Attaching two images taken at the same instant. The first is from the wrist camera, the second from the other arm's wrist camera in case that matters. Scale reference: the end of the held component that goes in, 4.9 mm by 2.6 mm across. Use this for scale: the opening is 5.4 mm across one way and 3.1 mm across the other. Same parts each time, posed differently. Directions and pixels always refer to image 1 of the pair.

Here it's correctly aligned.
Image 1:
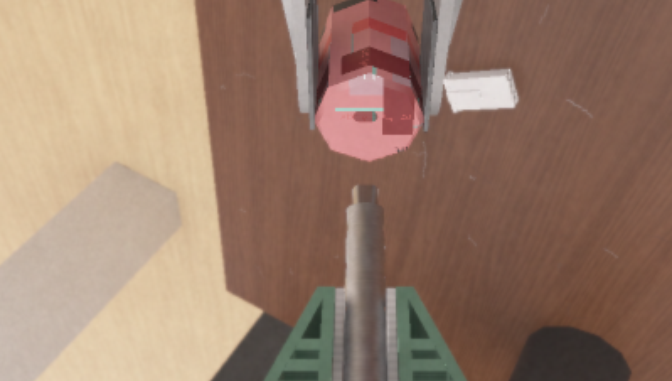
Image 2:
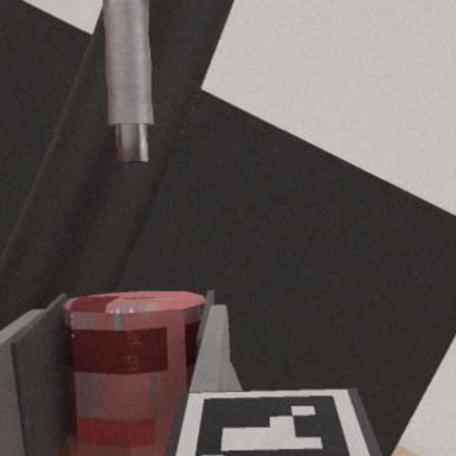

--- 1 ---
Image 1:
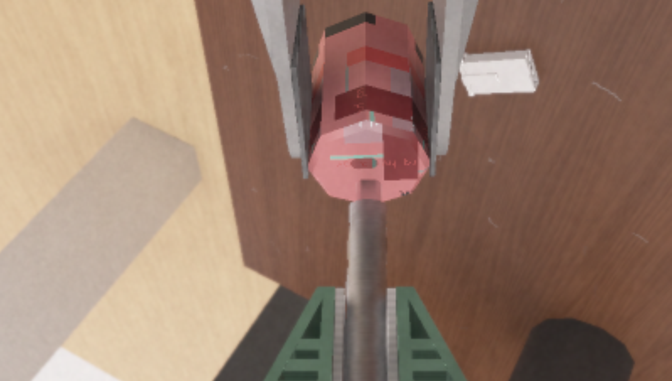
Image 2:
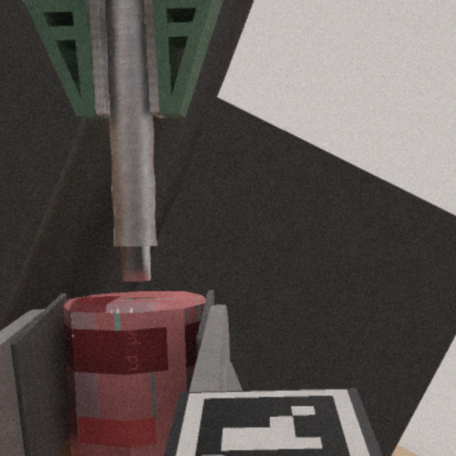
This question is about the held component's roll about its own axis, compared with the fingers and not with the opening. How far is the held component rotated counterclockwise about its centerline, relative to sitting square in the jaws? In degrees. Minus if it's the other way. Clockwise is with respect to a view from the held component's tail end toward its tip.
0
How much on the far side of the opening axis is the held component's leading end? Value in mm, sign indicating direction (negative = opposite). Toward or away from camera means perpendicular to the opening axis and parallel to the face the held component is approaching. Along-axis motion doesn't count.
2.8
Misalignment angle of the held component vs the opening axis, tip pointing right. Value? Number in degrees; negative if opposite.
1
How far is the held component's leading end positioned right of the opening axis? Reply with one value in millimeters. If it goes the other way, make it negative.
0.9
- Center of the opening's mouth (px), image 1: (364, 163)
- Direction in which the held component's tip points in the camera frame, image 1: [0.02, -0.81, 0.59]
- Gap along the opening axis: 2.8 mm

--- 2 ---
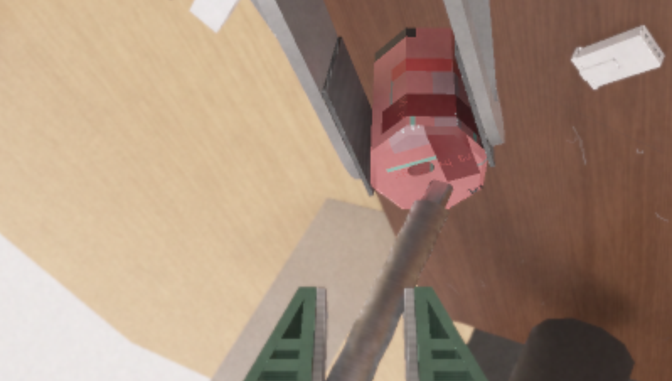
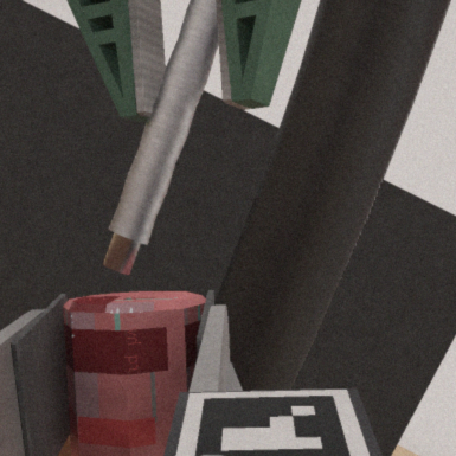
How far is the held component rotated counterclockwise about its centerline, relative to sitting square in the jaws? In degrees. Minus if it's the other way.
8
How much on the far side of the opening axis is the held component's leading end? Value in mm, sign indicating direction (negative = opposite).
0.0
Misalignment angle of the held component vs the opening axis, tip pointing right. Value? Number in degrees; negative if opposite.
22
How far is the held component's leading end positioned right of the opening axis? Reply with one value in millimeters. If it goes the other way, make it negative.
3.9
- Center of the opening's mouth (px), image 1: (420, 169)
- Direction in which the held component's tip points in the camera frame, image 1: [0.40, -0.78, 0.47]
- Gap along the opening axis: 4.8 mm

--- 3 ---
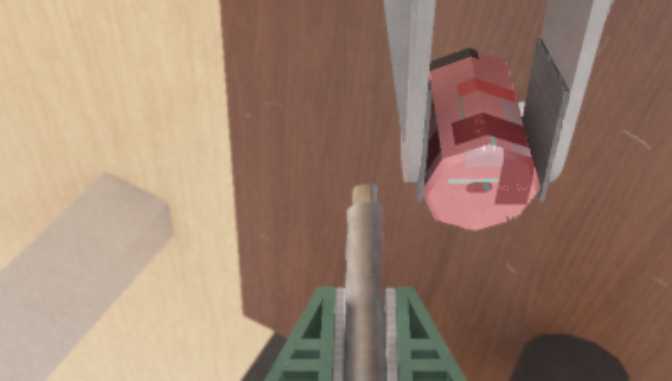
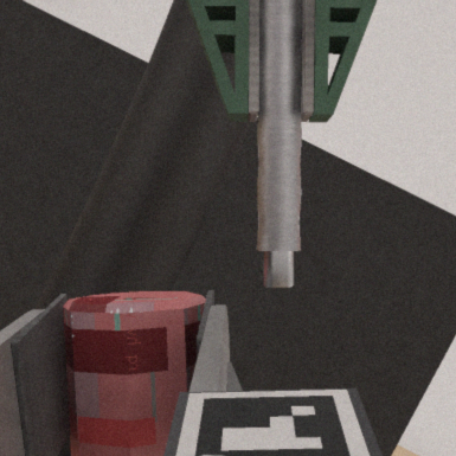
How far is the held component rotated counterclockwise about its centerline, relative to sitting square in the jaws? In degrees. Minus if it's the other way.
12
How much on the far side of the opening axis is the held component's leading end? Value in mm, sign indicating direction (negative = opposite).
-5.1
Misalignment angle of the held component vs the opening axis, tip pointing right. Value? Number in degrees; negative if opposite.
2
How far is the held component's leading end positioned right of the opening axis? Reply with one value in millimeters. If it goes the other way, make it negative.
-22.4
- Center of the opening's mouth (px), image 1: (479, 187)
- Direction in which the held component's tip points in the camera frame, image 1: [0.00, -0.77, 0.63]
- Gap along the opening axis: 1.4 mm

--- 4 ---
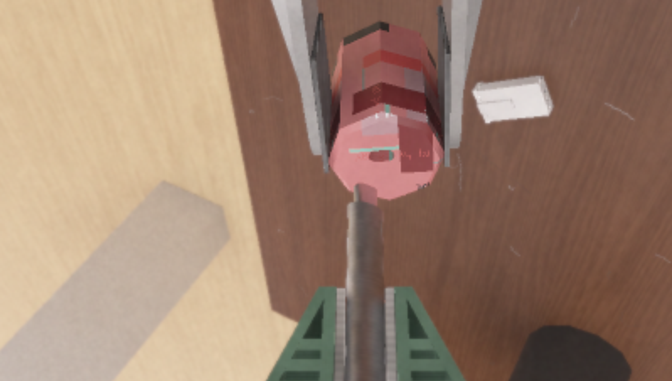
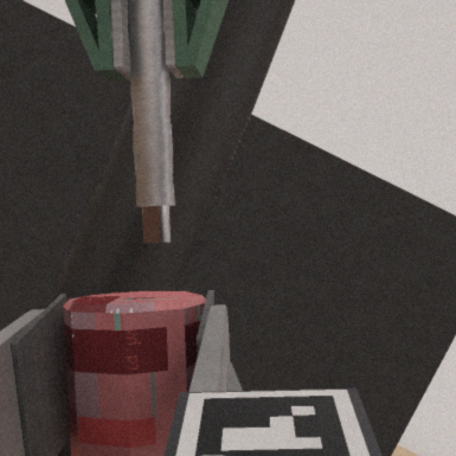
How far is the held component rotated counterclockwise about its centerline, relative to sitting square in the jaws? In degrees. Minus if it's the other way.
-25
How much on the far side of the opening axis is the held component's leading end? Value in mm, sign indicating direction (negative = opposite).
0.3
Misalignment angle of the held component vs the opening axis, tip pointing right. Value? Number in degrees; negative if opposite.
0
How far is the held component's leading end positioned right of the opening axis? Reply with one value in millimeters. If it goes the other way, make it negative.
-3.3
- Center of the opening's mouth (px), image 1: (381, 155)
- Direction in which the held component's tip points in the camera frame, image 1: [0.00, -0.77, 0.63]
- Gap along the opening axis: 9.1 mm

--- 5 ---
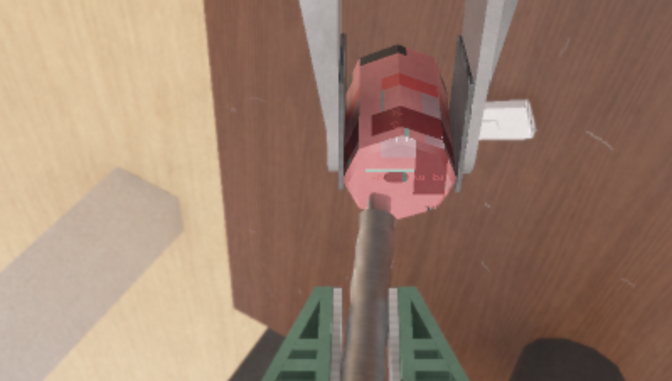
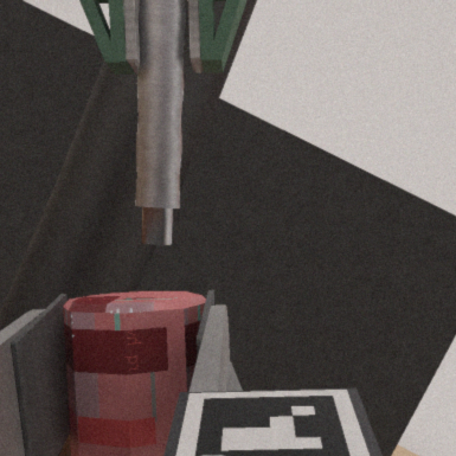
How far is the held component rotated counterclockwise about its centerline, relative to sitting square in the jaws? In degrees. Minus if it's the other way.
-11
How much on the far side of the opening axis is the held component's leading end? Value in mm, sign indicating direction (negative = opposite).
-3.0
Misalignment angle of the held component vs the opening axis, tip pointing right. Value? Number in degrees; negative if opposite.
4
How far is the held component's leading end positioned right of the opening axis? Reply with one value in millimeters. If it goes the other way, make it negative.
-3.5
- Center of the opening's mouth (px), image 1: (396, 177)
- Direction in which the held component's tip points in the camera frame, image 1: [0.08, -0.71, 0.70]
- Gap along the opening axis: 8.9 mm
